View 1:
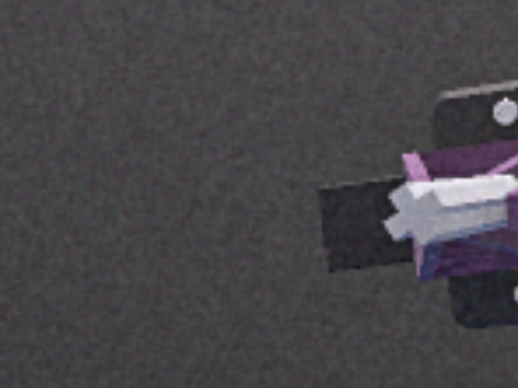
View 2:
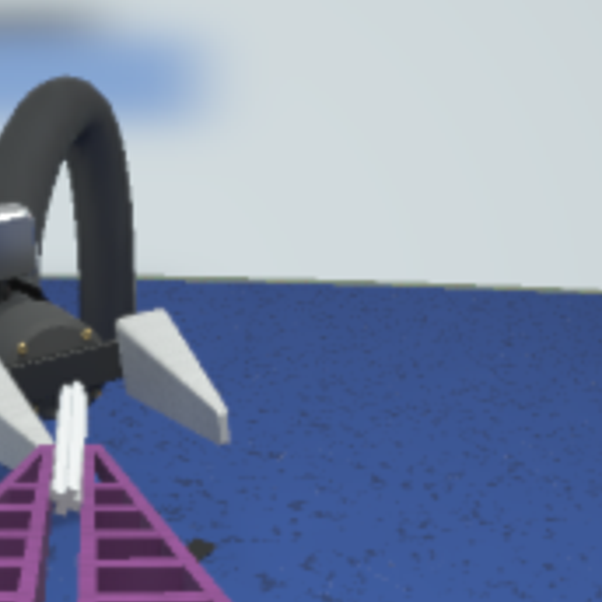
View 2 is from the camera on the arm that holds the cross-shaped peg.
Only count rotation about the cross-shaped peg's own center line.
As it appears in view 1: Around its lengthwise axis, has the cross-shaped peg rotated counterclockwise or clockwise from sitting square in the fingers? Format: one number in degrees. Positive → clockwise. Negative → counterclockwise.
-27
